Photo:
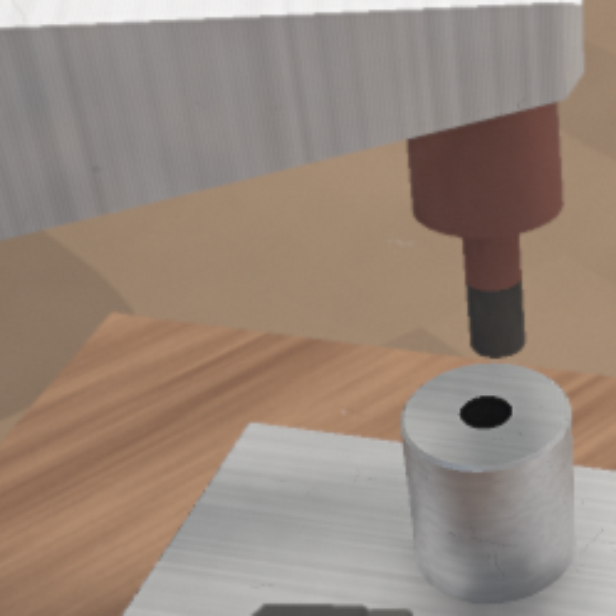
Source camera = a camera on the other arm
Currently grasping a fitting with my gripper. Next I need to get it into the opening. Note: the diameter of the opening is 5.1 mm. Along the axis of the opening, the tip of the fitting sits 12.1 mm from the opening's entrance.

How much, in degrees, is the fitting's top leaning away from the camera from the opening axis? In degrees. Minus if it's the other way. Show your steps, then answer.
If it were straight, the fitting would be seen about 53° from end-on
It's seen about 60° from end-on
Its top leans 60 - 53 = 7° farther from the camera, so its tip points closer to the camera
Answer: 7

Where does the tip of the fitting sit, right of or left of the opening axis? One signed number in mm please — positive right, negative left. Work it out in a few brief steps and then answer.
Tip at (498, 344), opening at (486, 412)
Gap along the axis ≈ 12.1 mm
Pushed straight in, it lands at (505, 448)
Its miss has a component of 16.7 px right
Scale that way ≈ 10.71 px/mm
Offset = 16.7 / 10.71 = 1.6 mm
Answer: 1.6

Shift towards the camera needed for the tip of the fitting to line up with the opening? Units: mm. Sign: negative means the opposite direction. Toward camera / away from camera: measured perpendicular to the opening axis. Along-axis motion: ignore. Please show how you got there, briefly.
Tip at (498, 344), opening at (486, 412)
Gap along the axis ≈ 12.1 mm
Pushed straight in, it lands at (505, 448)
Its miss has a component of 37.5 px closer to the camera
Scale that way ≈ 6.8 px/mm
Offset = 37.5 / 6.8 = 5.5 mm
Answer: -5.5

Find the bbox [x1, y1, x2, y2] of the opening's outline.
[459, 395, 512, 429]

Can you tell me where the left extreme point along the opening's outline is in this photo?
(459, 414)

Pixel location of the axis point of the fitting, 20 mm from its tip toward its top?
(483, 136)
